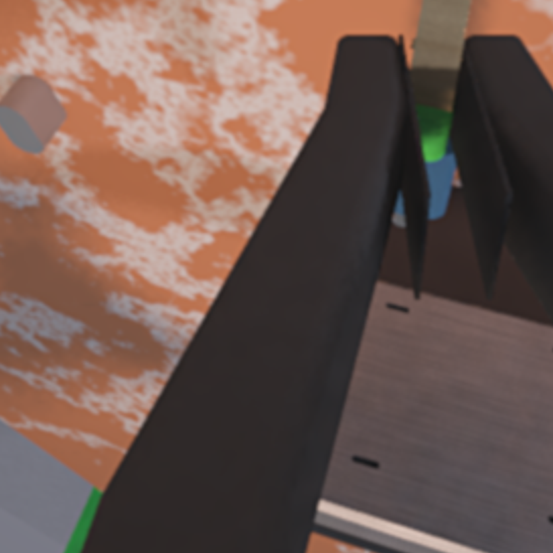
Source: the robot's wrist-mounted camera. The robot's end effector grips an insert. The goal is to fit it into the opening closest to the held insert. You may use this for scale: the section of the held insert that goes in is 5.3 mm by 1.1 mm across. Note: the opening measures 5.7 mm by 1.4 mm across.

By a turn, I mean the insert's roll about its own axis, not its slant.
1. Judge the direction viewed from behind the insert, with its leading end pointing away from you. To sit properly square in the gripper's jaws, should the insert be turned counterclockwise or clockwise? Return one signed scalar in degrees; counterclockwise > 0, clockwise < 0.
16
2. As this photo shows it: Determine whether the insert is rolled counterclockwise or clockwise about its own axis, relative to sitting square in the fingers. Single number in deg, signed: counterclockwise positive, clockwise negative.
-16
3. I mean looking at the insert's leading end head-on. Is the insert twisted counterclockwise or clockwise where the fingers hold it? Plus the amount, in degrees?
16° counterclockwise
